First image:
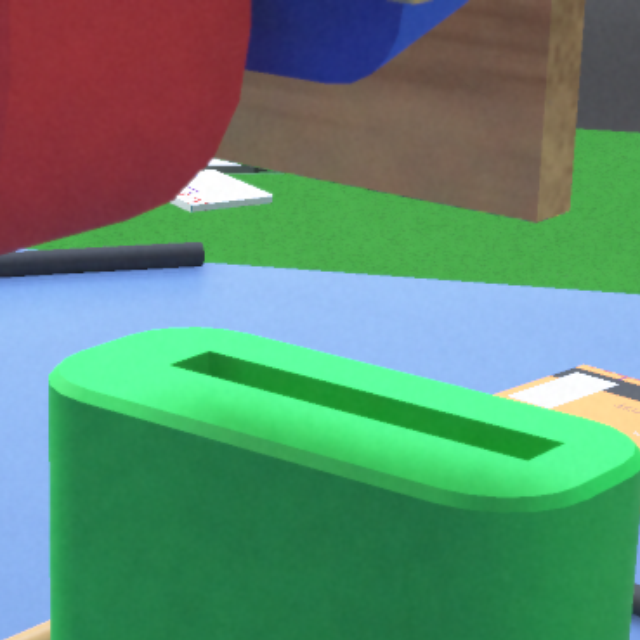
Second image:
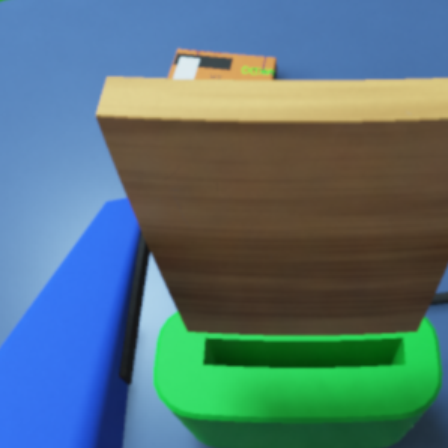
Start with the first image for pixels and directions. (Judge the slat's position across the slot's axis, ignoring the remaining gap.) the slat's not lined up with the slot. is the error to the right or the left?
to the left
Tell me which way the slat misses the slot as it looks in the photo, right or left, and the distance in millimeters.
Left, 0.6 millimeters
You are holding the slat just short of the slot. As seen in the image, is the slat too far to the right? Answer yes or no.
No
